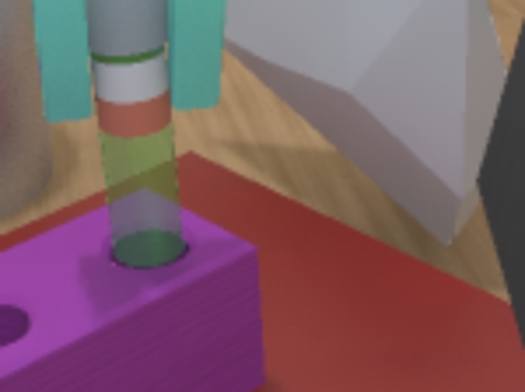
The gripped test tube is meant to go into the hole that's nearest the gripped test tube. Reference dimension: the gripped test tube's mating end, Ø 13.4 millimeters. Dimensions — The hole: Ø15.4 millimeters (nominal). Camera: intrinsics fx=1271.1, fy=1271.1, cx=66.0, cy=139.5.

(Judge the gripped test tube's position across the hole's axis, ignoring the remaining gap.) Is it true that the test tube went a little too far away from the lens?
No

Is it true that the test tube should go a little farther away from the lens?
Yes
